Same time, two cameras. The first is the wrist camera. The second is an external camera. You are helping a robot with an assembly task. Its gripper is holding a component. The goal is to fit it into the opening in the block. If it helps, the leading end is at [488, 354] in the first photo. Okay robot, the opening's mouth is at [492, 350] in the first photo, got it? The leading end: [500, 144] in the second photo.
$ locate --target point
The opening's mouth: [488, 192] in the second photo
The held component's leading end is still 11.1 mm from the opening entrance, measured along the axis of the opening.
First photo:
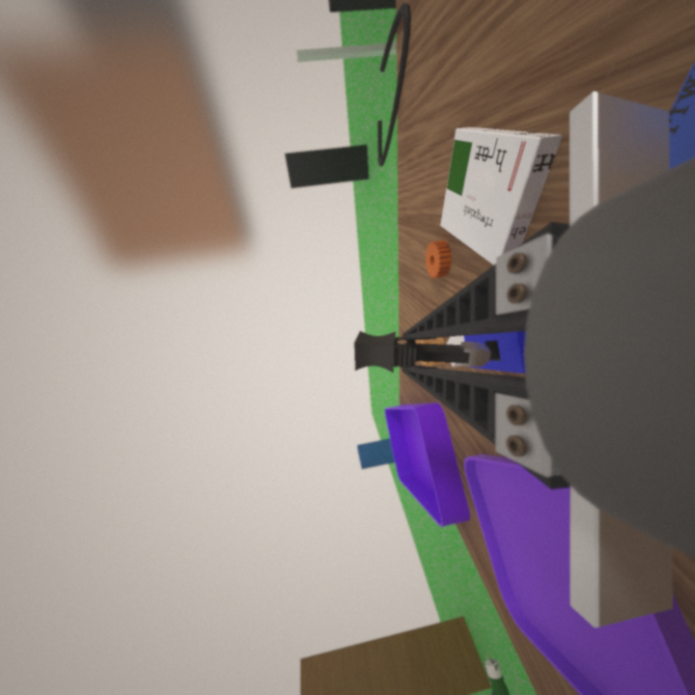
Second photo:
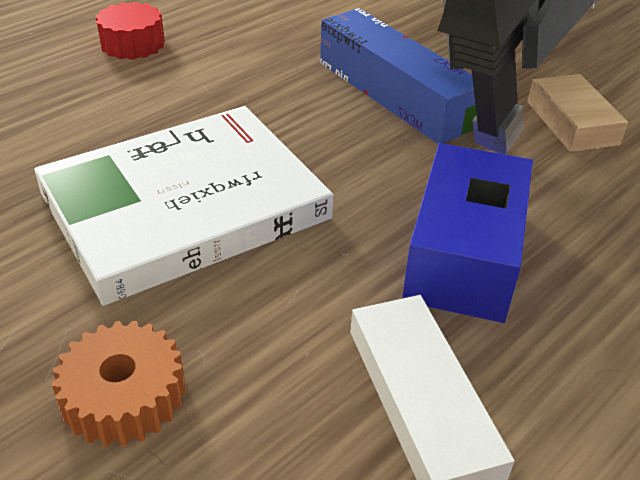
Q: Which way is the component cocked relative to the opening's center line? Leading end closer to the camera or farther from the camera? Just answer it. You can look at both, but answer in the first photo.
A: closer
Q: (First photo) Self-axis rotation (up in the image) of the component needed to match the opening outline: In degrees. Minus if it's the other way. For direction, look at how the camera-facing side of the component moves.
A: +22
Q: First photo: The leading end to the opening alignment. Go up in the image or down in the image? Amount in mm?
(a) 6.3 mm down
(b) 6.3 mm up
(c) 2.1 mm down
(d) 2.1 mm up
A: d
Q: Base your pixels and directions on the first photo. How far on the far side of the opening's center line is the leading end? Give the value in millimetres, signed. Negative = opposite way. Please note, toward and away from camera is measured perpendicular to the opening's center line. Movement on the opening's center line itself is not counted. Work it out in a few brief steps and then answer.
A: The first photo: leading end at [488, 354], opening at [492, 350]
The second photo: leading end at [500, 144], opening at [488, 192]
Let g be the gap along the axis, d the offset away from the first photo's camera, and s the offset downward in the first photo
s ≈ 2.1 mm
In the first photo it looks 2.6 mm out along the axis: 0.84 g + 0.54 d = 2.6
In the second photo it looks 16.4 mm out along the axis: 0.8 g - 0.59 d + 0.08 s = 16.4
Solving: g = 11.1 mm, d = -12.5 mm
Answer: -12.5
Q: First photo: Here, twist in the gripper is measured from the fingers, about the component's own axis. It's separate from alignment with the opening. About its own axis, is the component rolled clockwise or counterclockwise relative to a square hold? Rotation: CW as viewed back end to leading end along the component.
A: clockwise
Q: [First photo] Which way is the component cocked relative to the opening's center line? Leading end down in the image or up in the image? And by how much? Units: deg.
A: 13° down
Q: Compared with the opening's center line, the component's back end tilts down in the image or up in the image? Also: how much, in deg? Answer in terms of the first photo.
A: 13° up
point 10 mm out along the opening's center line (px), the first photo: [478, 353]
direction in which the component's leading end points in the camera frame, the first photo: [0.98, 0.03, -0.20]
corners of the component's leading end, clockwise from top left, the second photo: [496, 134], [514, 140], [504, 154], [486, 148]
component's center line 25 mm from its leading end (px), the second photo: [495, 90]
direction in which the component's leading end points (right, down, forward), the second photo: [0.24, 0.56, 0.79]
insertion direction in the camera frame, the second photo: [-0.02, 0.75, 0.67]
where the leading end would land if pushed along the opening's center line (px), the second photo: [494, 171]
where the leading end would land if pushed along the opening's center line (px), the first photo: [505, 351]
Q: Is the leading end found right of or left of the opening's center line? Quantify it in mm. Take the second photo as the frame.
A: 0.4 mm right
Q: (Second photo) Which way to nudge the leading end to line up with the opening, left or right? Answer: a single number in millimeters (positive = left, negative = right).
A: +0.4
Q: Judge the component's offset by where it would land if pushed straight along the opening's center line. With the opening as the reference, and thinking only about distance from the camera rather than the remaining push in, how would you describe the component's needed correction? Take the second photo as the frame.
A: Closer to the camera
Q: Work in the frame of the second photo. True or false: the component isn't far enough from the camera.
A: False
